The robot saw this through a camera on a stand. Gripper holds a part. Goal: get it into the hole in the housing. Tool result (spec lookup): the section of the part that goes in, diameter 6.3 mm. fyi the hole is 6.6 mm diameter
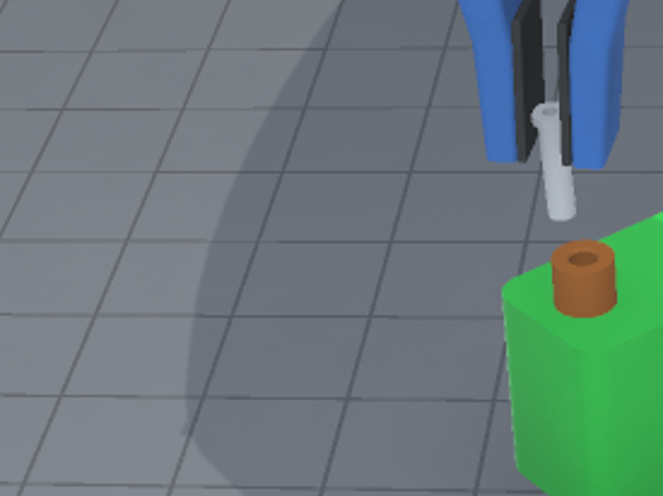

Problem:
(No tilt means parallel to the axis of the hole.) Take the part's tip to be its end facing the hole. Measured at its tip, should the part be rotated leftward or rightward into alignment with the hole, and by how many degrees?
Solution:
Leftward, 3°
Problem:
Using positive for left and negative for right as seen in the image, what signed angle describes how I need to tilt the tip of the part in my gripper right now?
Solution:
3°
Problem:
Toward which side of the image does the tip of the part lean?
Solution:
Right
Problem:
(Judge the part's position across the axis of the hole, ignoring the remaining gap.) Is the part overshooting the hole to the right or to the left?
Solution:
left
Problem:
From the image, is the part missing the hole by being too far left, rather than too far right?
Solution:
Yes
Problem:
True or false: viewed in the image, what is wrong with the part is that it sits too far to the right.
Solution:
False
